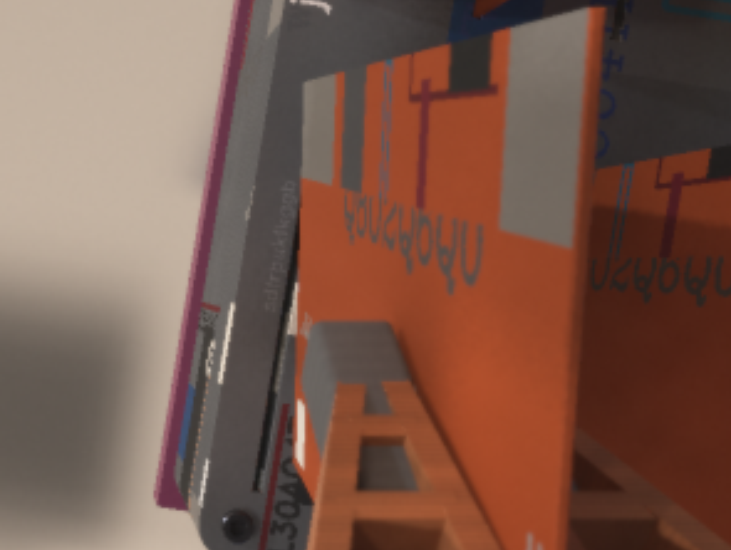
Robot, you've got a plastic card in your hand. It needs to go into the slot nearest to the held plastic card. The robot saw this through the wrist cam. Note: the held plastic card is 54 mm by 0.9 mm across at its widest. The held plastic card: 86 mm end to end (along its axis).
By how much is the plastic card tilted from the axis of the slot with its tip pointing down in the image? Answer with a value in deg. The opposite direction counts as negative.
-8
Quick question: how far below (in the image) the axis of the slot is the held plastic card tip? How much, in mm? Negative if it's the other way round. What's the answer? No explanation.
-4.8
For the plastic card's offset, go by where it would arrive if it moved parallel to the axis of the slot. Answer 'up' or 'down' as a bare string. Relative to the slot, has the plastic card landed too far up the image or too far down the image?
up
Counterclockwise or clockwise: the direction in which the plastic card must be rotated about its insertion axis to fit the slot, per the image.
clockwise
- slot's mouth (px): (287, 309)
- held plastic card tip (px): (301, 276)
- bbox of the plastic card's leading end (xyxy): [292, 92, 310, 452]
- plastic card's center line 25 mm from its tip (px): (338, 307)
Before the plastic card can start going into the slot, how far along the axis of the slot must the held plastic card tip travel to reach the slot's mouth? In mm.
Hard to tell from nearly end-on: probably 0 to 8 mm. A look from the side would settle it.
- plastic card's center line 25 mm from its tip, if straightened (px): (348, 279)
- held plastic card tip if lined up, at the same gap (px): (295, 310)
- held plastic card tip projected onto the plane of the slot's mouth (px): (293, 276)
